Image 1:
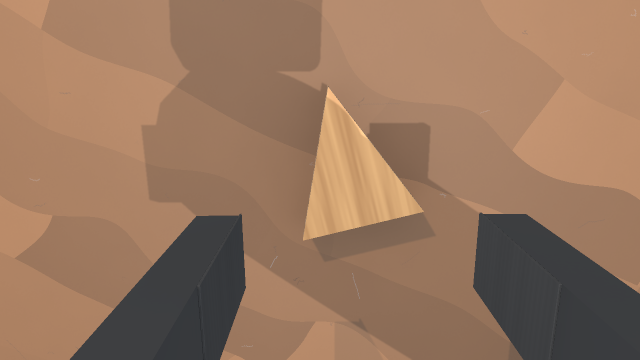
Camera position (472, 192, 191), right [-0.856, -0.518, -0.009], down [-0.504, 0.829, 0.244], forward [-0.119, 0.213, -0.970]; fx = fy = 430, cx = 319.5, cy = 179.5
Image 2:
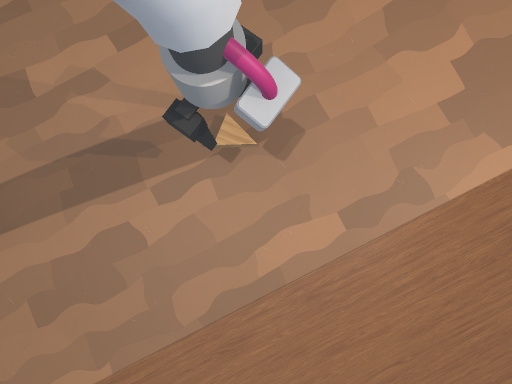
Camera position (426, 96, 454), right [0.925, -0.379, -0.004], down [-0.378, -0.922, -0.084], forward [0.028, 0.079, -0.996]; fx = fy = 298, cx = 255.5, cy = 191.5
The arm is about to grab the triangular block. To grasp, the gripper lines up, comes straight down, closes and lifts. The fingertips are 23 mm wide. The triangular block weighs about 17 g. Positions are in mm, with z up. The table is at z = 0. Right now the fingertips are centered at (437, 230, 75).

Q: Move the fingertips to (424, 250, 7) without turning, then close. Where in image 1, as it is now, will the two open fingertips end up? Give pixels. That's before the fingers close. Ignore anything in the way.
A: (274, 240) and (421, 239)

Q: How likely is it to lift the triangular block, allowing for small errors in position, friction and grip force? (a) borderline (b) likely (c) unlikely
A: a
